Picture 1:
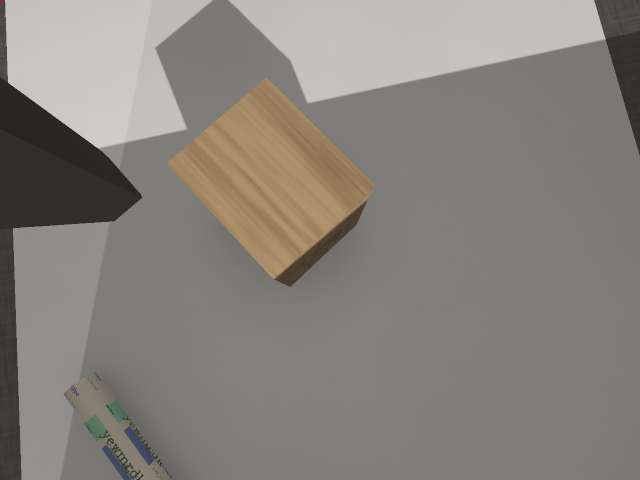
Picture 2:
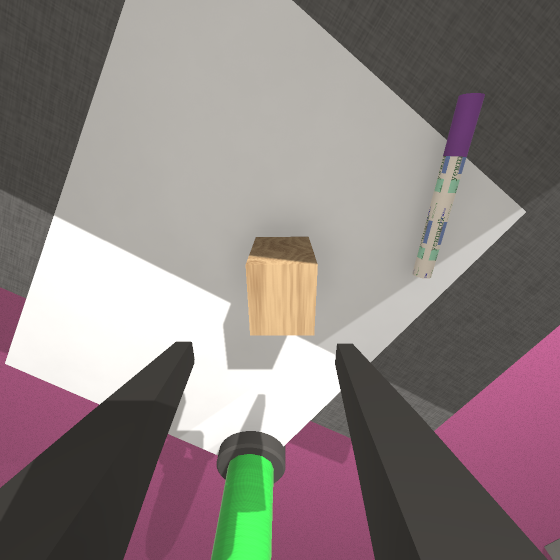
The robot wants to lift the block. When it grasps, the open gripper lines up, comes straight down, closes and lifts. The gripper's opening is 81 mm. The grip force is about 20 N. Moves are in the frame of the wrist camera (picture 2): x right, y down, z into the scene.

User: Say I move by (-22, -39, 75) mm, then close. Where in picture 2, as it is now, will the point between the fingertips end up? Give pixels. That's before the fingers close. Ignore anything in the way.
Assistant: (244, 282)

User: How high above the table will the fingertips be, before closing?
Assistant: 33 mm

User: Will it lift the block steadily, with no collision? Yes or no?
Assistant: No

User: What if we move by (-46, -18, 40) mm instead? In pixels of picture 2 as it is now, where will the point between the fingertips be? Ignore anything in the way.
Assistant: (202, 311)

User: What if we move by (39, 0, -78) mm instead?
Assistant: (387, 425)

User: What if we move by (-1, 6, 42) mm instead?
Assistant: (267, 344)

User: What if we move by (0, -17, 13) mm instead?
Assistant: (265, 318)

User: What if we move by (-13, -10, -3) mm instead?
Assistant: (241, 334)

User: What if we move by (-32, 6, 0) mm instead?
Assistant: (207, 363)

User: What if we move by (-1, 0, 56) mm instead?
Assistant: (267, 332)

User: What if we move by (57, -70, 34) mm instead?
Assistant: (349, 237)
